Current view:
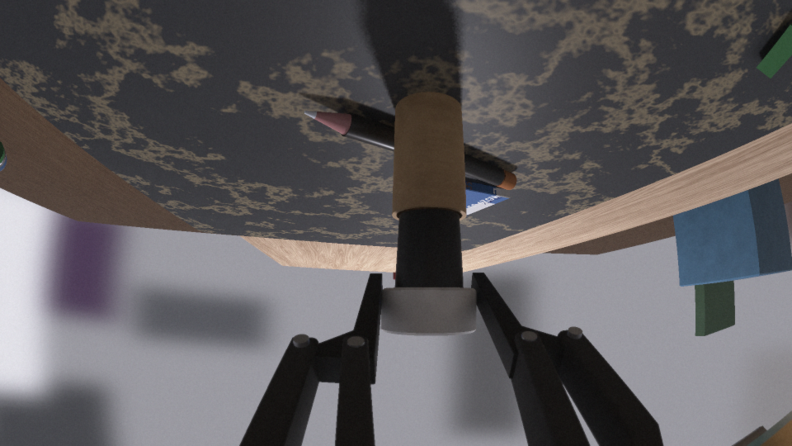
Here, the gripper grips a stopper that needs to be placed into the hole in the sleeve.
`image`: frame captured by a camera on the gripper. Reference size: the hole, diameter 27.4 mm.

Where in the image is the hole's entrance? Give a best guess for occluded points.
(429, 216)
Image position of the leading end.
(429, 216)
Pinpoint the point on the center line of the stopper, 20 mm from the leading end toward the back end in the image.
(429, 265)
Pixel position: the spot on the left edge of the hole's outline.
(396, 216)
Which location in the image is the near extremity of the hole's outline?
(429, 207)
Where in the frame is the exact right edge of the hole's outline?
(462, 216)
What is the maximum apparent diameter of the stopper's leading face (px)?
60
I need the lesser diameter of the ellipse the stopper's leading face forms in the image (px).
15
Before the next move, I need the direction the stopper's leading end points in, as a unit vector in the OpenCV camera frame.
[0.02, -0.97, 0.23]
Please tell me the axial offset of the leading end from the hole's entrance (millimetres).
0.3
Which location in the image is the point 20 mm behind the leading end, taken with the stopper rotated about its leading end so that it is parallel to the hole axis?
(428, 265)
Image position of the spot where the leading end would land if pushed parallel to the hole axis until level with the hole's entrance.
(429, 216)
